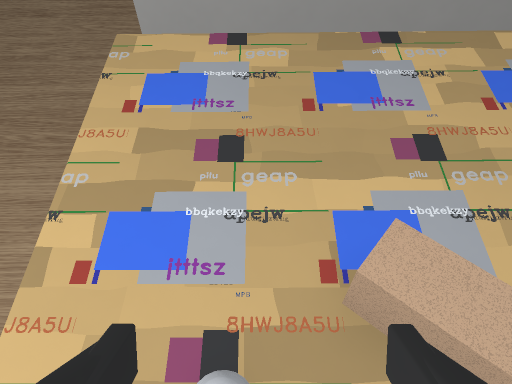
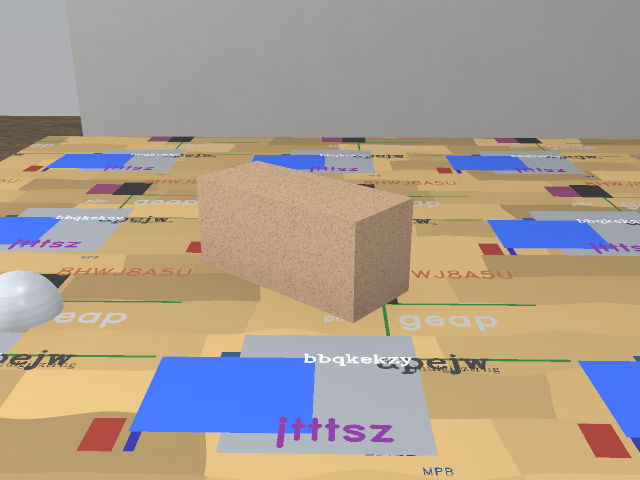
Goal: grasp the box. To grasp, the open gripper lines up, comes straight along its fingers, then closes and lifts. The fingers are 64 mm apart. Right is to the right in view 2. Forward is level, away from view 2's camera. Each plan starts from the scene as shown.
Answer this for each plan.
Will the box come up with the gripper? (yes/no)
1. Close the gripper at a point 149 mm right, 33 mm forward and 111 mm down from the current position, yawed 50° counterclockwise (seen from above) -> no
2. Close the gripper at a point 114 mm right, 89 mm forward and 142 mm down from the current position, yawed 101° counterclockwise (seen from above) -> no
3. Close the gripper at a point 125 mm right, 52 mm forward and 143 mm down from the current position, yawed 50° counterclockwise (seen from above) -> yes
